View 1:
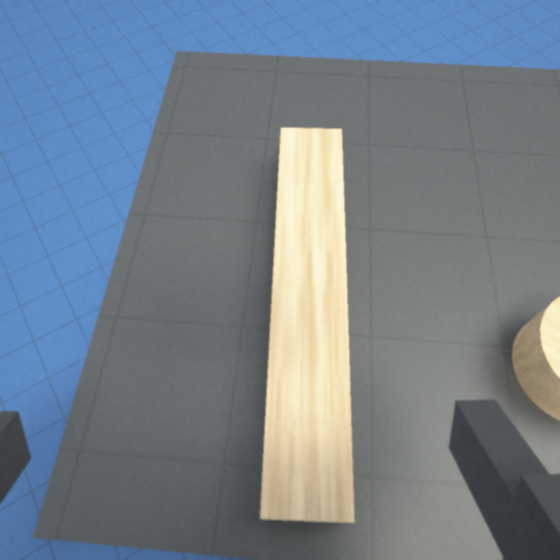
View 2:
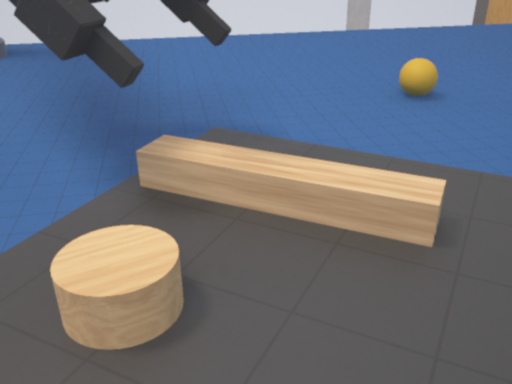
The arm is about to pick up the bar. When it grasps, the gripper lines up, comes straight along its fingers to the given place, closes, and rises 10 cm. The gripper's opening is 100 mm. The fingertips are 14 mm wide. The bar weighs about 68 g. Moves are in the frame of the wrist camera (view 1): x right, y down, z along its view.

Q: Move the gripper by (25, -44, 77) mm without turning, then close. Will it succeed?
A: Yes.

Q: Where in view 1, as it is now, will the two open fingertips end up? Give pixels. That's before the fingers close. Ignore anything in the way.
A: (194, 261) and (441, 255)

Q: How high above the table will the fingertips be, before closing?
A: 26 mm

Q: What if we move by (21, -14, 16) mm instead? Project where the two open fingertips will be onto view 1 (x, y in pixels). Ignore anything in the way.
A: (137, 361) and (506, 352)

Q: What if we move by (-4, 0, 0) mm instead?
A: (12, 431) and (434, 421)
